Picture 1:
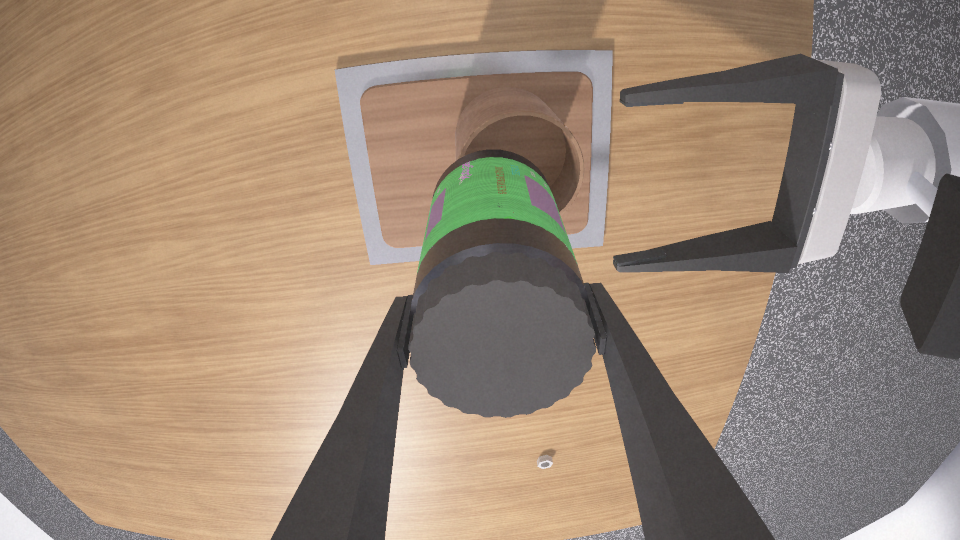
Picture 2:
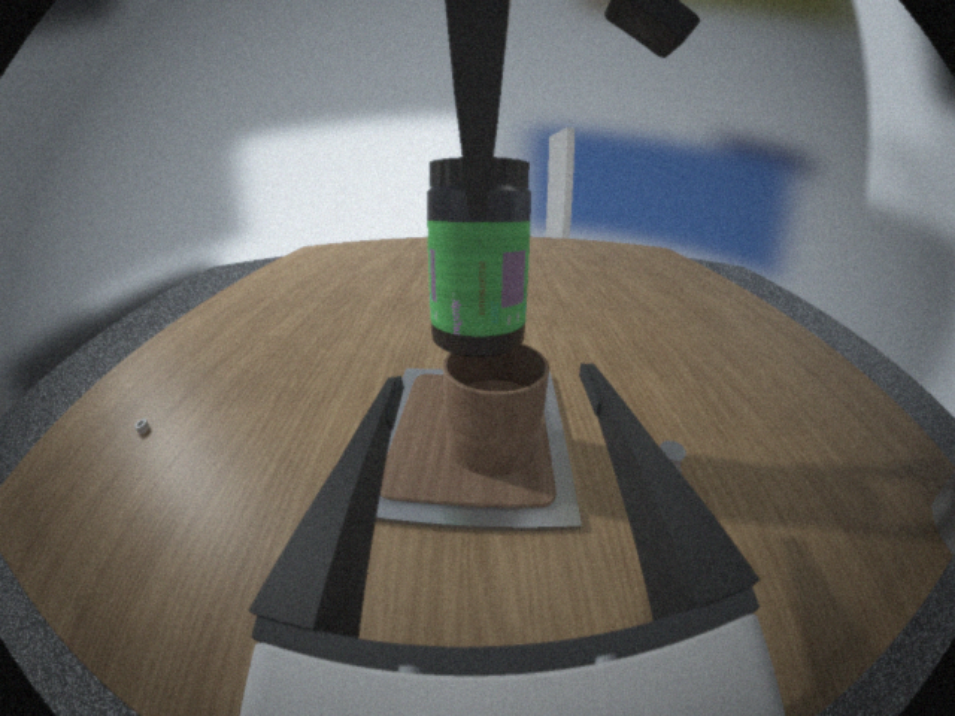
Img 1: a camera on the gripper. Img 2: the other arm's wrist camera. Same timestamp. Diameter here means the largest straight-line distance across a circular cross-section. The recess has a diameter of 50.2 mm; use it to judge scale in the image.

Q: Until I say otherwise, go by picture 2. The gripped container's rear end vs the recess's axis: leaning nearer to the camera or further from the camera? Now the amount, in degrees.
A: Further, 3 degrees

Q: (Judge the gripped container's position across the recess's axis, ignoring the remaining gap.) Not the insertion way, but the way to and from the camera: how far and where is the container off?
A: 13.4 mm too far from the camera
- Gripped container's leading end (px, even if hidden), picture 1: [492, 204]
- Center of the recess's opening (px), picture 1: [521, 174]
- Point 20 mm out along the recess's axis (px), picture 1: [528, 192]
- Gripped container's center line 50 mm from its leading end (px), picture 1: [497, 271]
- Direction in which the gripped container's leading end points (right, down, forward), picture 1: [-0.01, -0.54, 0.84]
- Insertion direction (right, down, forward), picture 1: [-0.06, -0.54, 0.84]
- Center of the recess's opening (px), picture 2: [496, 362]
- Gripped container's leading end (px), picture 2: [478, 338]
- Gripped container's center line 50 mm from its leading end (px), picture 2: [478, 243]
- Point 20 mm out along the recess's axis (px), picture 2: [497, 326]
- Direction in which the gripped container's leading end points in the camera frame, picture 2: [0.00, 0.89, 0.45]
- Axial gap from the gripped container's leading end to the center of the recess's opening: 7.1 mm
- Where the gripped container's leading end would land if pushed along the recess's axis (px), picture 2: [478, 349]
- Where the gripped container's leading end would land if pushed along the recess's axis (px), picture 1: [491, 197]

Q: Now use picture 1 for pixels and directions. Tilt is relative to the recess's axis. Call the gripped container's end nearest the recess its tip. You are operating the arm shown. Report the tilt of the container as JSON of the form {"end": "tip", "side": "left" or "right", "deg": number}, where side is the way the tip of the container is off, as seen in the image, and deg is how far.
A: {"end": "tip", "side": "right", "deg": 3}

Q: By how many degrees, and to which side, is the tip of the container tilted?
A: 3° to the right
